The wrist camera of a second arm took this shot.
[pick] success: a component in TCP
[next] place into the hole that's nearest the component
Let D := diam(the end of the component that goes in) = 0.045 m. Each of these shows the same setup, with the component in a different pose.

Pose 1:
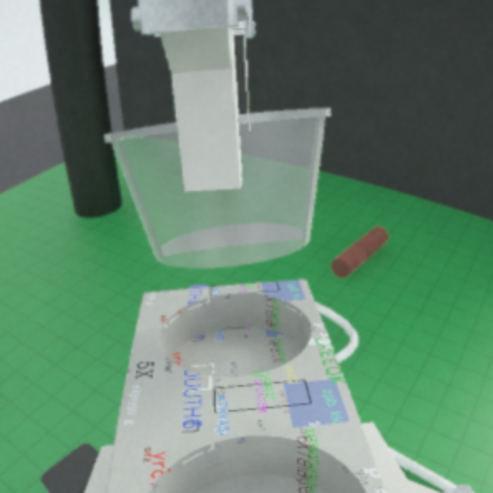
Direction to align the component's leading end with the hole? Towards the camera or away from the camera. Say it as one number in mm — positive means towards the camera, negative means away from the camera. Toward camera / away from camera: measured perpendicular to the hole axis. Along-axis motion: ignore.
-3
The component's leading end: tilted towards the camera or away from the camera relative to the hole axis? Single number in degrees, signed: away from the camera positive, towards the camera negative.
-8.1
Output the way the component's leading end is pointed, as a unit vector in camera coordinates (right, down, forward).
[0.11, 0.90, 0.41]
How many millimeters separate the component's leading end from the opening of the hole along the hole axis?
31 mm

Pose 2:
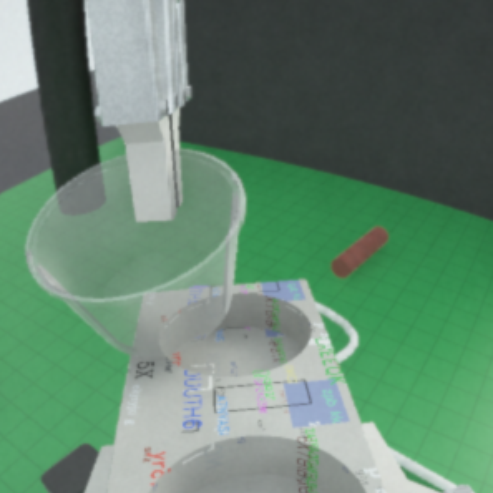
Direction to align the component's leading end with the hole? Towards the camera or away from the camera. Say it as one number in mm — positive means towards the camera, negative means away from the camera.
+5
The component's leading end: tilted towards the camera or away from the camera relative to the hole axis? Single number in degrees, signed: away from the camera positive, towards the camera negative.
+20.5
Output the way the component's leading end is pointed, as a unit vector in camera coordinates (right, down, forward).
[0.12, 0.58, 0.80]
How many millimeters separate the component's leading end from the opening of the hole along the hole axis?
12 mm

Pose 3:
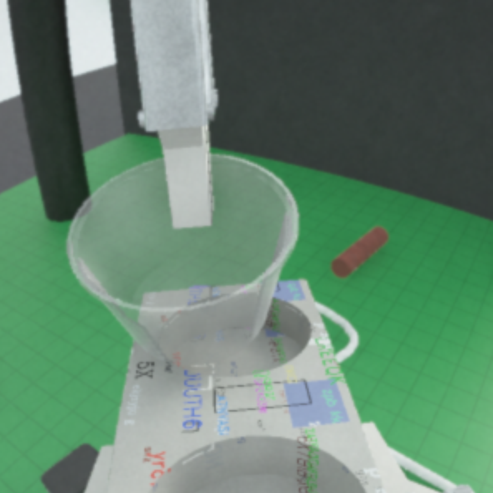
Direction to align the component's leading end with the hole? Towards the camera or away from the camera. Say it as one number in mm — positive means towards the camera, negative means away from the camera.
+1
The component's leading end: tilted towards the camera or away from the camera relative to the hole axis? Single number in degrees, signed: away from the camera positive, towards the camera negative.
+21.5
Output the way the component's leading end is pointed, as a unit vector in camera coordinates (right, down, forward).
[0.05, 0.58, 0.81]
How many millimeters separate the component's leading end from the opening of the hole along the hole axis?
10 mm

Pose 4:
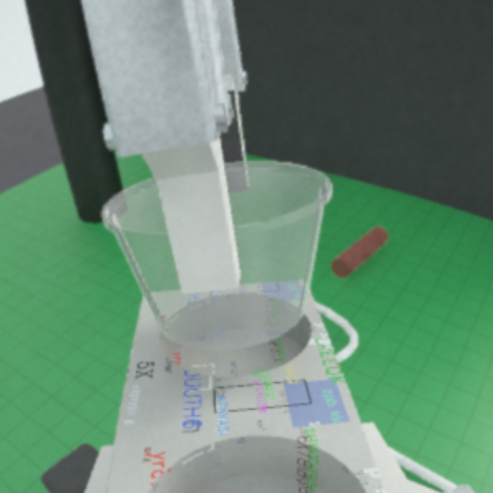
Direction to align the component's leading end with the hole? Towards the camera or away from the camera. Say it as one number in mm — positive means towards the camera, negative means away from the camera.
-7
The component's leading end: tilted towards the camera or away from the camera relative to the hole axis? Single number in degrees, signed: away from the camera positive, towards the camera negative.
+0.2
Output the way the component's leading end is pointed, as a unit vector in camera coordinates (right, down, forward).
[0.10, 0.83, 0.54]
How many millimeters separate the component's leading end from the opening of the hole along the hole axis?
13 mm

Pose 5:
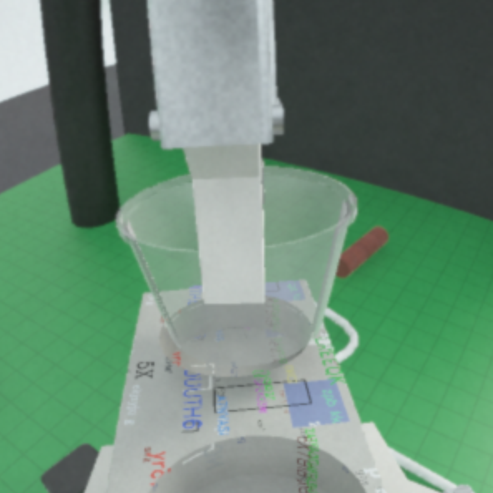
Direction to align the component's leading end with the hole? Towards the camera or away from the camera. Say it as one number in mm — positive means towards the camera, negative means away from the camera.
-12
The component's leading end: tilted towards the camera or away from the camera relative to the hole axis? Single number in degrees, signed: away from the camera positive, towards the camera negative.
+2.4
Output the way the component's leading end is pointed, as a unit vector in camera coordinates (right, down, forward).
[0.07, 0.82, 0.57]
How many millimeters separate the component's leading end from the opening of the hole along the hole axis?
11 mm

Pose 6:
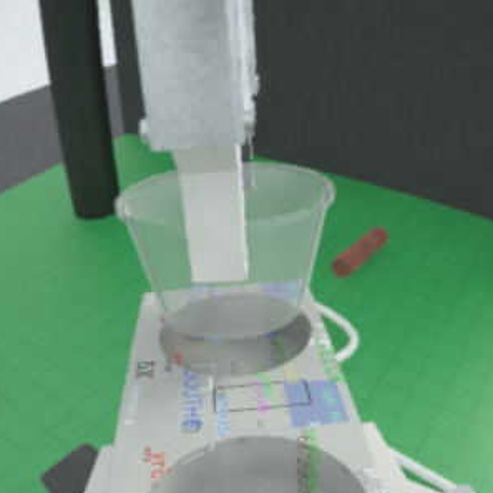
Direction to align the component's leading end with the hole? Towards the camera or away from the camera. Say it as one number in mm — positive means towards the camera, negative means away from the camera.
0
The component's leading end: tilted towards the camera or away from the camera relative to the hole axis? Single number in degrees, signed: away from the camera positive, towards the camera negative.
0.0
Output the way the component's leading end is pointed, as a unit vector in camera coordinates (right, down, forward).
[0.06, 0.84, 0.54]
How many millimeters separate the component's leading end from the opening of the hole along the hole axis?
11 mm

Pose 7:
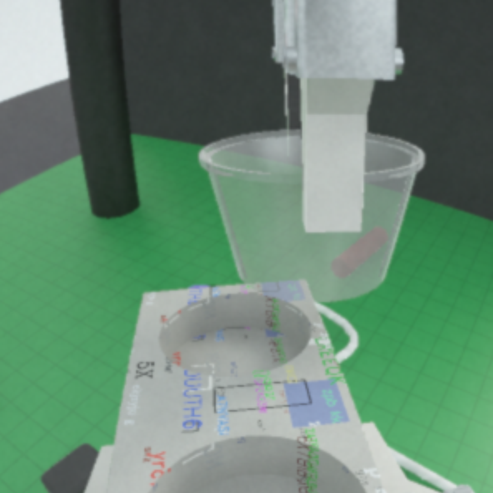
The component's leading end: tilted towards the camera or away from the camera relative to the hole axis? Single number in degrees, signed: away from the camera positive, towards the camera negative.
0.0
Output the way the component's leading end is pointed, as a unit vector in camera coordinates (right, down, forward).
[0.06, 0.84, 0.54]
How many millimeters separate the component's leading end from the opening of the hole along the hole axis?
22 mm
